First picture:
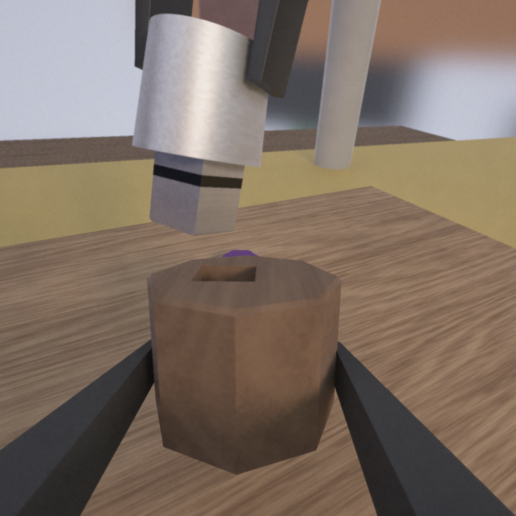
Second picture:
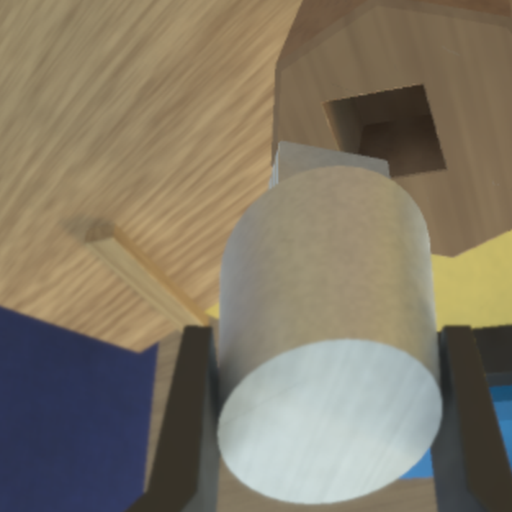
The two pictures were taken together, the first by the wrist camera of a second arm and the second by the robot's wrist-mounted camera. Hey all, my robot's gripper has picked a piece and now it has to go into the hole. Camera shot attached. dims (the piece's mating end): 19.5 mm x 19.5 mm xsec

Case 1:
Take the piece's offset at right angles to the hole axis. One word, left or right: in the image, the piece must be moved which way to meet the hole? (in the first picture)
right
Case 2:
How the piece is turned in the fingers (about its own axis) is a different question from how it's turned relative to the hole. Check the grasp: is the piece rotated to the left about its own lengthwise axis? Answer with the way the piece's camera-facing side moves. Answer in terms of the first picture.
Yes
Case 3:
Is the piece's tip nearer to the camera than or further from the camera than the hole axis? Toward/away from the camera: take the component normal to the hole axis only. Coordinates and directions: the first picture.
Further
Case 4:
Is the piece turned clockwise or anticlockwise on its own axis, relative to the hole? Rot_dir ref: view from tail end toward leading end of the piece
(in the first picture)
Clockwise
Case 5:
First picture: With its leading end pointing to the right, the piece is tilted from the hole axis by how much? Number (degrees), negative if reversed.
-9
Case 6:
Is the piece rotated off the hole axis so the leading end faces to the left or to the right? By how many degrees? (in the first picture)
Left, 9 degrees
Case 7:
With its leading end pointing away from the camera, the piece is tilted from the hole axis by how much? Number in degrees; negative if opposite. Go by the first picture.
+4
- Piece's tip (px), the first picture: (192, 226)
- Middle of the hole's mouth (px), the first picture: (225, 272)
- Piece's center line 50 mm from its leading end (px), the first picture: (213, 56)
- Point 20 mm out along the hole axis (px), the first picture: (224, 212)
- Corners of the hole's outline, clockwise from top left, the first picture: (201, 265), (256, 265), (254, 281), (189, 280)
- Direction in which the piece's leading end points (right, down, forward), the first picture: [-0.17, 0.95, 0.28]
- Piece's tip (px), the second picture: (321, 190)
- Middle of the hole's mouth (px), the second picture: (385, 136)
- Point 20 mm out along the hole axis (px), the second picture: (374, 200)
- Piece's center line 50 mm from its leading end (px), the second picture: (327, 415)
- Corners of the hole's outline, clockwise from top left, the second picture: (321, 103), (422, 84), (446, 169), (351, 184)
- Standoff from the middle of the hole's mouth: 1.53 cm
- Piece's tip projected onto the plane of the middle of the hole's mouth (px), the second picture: (333, 143)
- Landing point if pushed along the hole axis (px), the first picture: (194, 271)
